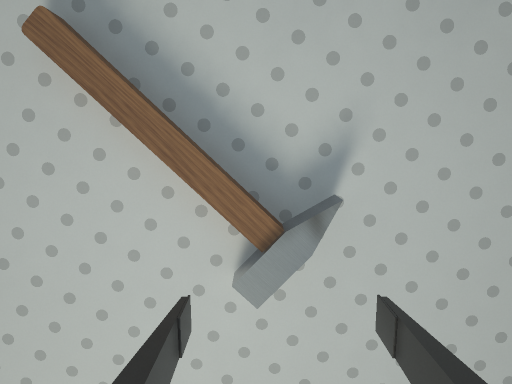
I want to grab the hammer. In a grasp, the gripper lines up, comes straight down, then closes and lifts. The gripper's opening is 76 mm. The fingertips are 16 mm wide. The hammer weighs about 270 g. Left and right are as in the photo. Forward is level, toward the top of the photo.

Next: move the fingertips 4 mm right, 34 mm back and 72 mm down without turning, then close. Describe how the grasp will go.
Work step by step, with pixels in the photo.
Open fingertips: (221, 304) and (338, 304)
Their height above the table: 10 mm
Way in: clear.
The fingers overlap it by 11 mm from their tips.
They meet a corner or a slope.
That's too steep for friction to hold.
Answer: It slips out as the fingers close.

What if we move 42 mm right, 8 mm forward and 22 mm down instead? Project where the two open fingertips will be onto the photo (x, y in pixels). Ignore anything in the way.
(288, 272) and (448, 272)

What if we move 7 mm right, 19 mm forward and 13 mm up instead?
(200, 283) and (410, 283)

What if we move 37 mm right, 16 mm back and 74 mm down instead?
(273, 276) and (390, 276)

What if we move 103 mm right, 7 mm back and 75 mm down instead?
(374, 262) and (493, 262)

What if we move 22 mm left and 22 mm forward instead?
(135, 260) and (324, 260)

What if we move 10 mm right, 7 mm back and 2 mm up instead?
(215, 331) and (402, 331)

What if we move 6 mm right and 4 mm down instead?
(207, 308) and (387, 308)
